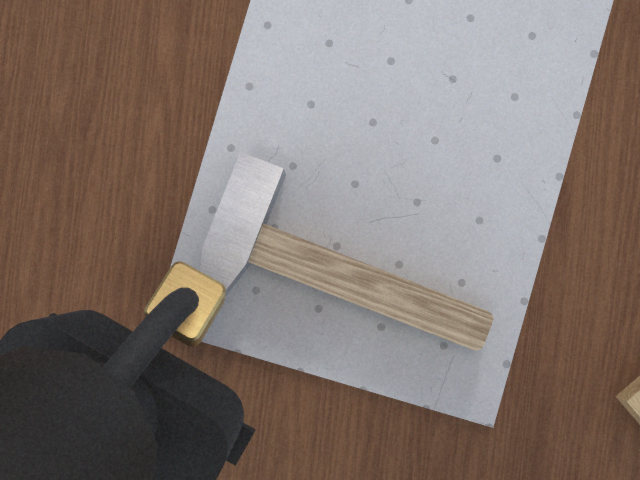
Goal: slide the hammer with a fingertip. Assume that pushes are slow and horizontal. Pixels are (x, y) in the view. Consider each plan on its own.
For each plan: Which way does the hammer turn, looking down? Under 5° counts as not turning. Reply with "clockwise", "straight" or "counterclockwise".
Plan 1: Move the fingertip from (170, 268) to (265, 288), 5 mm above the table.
counterclockwise
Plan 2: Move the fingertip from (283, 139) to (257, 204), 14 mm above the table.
straight
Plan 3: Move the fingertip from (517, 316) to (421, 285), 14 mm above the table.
straight
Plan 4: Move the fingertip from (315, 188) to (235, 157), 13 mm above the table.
counterclockwise
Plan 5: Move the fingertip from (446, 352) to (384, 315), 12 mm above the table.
straight
